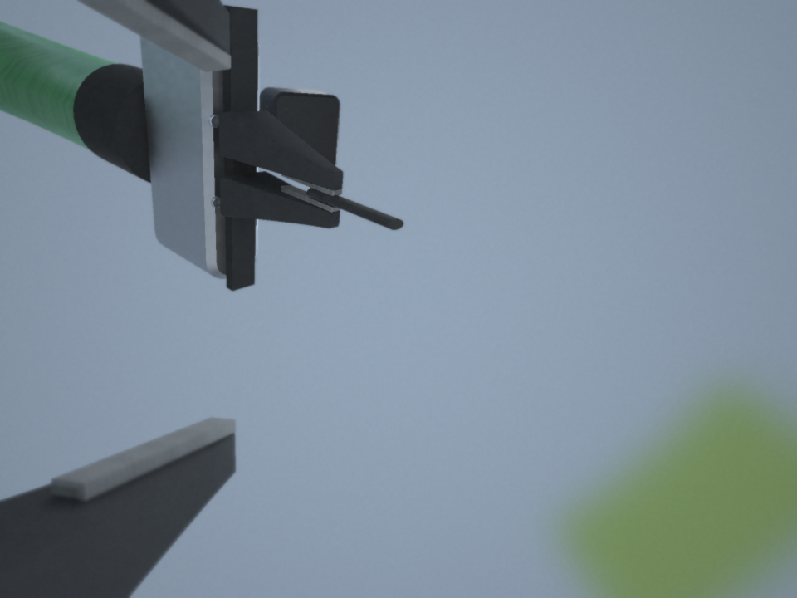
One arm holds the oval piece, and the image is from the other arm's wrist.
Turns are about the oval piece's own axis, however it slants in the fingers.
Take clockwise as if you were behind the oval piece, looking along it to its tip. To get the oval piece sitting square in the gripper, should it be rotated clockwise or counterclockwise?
clockwise
